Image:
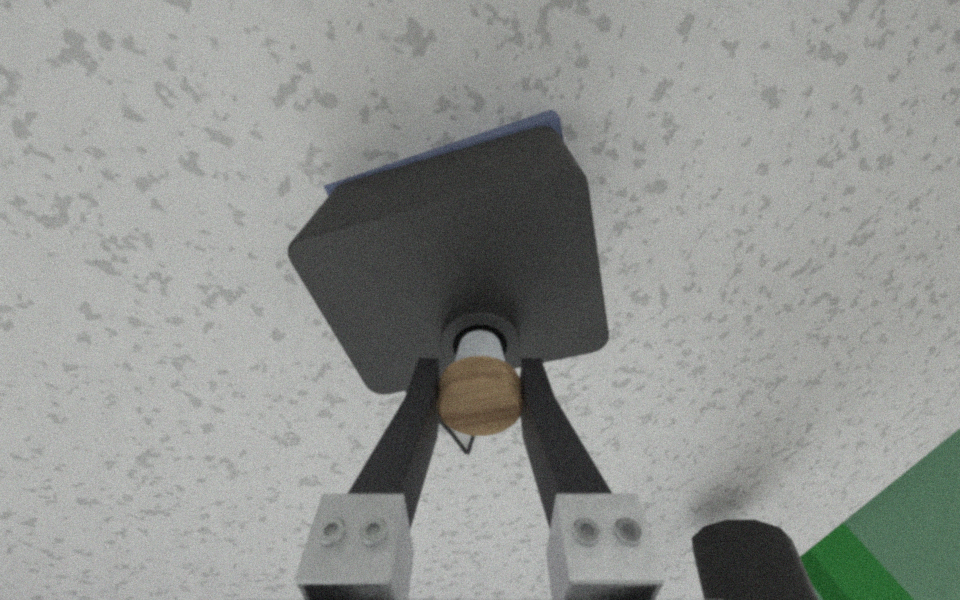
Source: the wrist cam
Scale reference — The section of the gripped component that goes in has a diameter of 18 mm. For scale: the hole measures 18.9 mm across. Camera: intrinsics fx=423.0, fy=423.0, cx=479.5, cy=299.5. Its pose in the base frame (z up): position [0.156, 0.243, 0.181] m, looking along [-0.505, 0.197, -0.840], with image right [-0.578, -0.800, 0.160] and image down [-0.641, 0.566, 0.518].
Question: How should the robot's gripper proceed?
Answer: It's lined up and straight, so push it straight in.

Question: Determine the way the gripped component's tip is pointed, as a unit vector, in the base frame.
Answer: [-0.06, -0.16, -0.99]

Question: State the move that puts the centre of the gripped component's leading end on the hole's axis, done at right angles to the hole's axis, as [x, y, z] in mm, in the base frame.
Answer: [0.0, 0.0, 0.0]

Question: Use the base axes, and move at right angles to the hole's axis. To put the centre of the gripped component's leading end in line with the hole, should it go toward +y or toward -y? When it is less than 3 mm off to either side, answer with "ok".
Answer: ok

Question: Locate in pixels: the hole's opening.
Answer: [479, 346]

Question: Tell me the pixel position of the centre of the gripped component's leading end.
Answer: [479, 346]

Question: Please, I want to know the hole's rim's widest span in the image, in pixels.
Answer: 54 px

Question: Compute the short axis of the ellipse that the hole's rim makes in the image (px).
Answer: 42 px

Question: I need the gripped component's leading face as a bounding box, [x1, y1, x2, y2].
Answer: [459, 330, 500, 361]

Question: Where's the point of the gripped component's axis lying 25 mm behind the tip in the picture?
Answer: [479, 401]

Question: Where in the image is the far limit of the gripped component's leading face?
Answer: [479, 361]

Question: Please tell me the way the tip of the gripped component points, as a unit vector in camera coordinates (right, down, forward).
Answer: [0.00, -0.56, 0.83]

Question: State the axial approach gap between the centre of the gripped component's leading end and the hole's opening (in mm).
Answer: 0.1 mm

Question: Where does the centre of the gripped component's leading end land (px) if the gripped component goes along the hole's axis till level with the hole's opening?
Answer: [479, 346]

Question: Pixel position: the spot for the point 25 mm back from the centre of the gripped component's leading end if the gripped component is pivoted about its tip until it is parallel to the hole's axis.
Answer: [479, 401]

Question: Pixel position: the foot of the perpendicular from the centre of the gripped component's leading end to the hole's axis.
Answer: [479, 346]

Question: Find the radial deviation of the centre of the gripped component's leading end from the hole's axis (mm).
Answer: 0.0 mm
